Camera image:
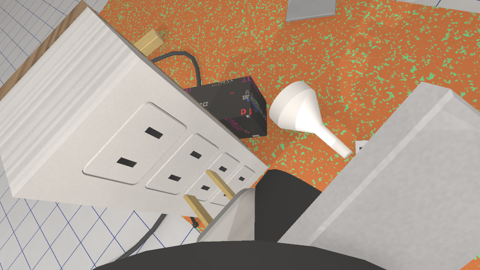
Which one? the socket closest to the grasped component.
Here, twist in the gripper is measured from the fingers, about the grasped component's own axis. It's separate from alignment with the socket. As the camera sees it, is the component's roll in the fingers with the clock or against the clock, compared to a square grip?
with the clock

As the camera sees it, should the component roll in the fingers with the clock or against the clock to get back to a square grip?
against the clock

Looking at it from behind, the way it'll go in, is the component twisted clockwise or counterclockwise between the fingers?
clockwise
